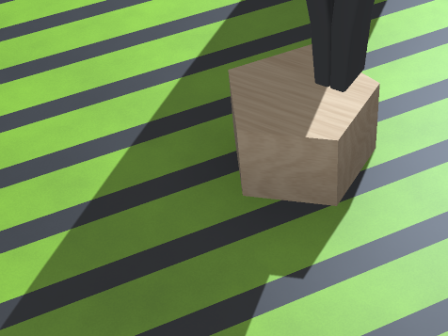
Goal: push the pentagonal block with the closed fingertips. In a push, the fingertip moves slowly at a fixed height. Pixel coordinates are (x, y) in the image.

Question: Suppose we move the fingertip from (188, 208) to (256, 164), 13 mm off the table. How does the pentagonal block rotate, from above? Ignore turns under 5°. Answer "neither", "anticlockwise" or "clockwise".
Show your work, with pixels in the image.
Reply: In the image, it goes mostly right.
The center of mass is at (299, 125). Projected to the push's height, it's at (299, 137).
The push's line passes through the center of mass.
Pushing right, through the center of mass, slides it with almost no turn.
Answer: neither
